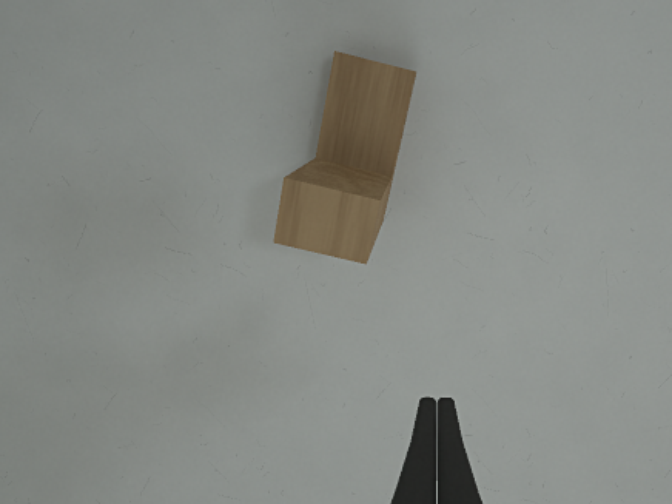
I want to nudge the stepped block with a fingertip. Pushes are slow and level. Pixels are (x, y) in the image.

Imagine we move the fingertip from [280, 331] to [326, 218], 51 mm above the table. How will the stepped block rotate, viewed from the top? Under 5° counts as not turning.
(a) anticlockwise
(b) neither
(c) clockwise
b

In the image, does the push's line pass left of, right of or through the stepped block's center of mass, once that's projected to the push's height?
Through it

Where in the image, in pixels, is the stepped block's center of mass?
[349, 174]

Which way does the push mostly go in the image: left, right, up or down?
up
